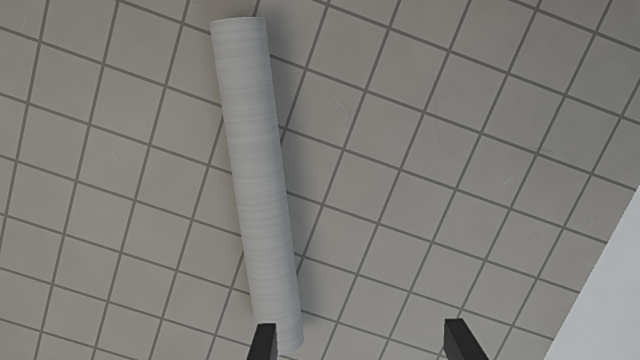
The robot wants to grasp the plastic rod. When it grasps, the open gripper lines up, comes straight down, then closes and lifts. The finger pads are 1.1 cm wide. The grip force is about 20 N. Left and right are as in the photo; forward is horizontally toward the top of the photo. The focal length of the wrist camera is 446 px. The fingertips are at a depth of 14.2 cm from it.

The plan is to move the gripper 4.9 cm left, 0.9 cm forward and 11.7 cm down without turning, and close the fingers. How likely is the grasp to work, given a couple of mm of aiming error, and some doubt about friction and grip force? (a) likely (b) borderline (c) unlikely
c

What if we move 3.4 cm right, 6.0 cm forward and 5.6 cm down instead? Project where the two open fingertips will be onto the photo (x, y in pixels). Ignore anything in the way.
(369, 127) and (500, 123)
